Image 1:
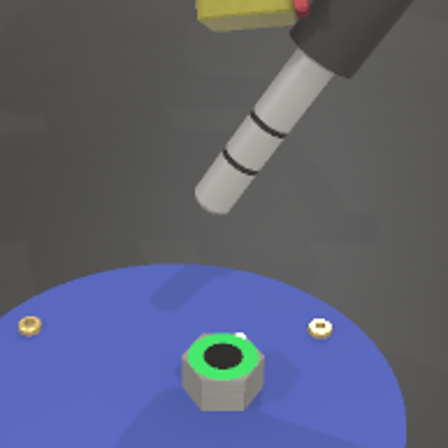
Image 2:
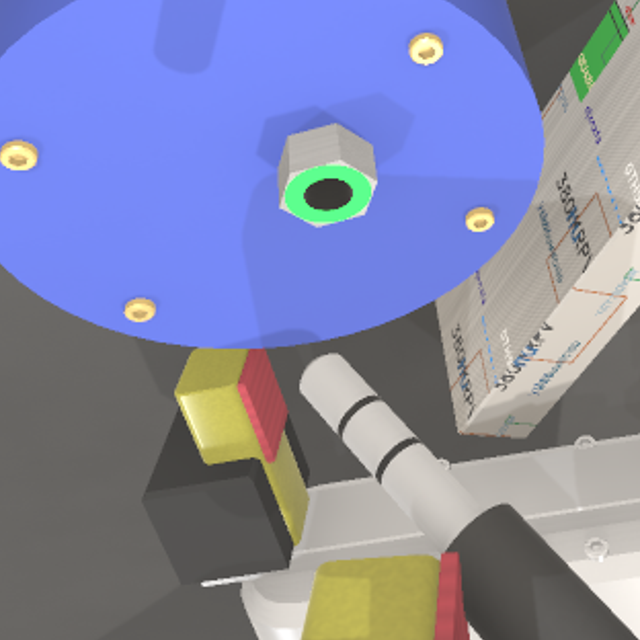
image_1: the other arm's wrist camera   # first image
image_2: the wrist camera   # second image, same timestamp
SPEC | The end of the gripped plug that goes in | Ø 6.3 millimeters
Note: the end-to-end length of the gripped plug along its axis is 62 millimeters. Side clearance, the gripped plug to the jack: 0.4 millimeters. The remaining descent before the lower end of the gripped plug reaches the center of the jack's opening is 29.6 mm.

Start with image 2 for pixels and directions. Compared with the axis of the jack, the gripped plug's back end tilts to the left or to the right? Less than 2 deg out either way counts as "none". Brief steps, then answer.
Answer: Leading end at (317, 370)
30 mm back along its center line: (475, 545)
If it were straight, that would be at (335, 624)
The difference has a component of 147.0 px to the right
At about 9.72 px/mm, that's 147.0 / 9.72 = 15.1 mm
Its back end leans asin(15.1 / 30) = 30° that way, so its leading end points to the left
Answer: Right
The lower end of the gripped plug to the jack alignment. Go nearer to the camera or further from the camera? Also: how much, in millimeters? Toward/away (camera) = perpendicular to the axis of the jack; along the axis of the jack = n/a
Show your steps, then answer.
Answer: Image 2: leading end at (317, 370), jack at (328, 194)
Image 1: leading end at (208, 204), jack at (223, 356)
Let g be the gap along the axis, d the offset away from image 2's camera, and s the offset to the right in image 2
s ≈ -3.2 mm
In image 2 it looks 21.2 mm out along the axis: 0.75 g + 0.66 d + 0.01 s = 21.2
In image 1 it looks 23.7 mm out along the axis: 0.75 g - 0.64 d - 0.15 s = 23.7
Solving: g = 29.7 mm, d = -1.5 mm
Answer: 1.5 mm further
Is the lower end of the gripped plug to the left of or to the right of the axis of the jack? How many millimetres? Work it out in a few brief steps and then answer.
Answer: Leading end at (317, 370), jack at (328, 194)
Gap along the axis ≈ 29.6 mm
Pushed straight in, it lands at (305, 190)
Its miss has a component of 22.9 px to the left
Scale that way ≈ 7.08 px/mm
Offset = 22.9 / 7.08 = 3.2 mm
Answer: 3.2 mm left
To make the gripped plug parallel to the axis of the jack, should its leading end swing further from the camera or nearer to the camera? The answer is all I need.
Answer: Nearer
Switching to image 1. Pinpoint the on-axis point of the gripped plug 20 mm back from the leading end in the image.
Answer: (281, 106)
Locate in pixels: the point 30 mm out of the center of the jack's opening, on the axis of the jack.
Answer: (226, 209)
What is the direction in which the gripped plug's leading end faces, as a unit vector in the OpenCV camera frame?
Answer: [-0.55, 0.63, 0.55]
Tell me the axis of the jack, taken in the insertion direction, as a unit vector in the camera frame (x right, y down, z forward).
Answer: [-0.04, 0.76, 0.65]
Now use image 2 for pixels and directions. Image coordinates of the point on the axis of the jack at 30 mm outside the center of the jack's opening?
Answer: (344, 375)
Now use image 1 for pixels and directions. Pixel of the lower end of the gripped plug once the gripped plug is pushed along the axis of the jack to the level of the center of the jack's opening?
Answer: (207, 348)
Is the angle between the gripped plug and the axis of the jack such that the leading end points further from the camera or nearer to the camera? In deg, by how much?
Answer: 1 deg further
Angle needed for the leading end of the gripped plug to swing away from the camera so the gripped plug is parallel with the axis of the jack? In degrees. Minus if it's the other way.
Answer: -1
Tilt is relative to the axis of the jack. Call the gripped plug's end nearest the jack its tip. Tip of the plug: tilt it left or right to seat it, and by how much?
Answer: Right by 31°
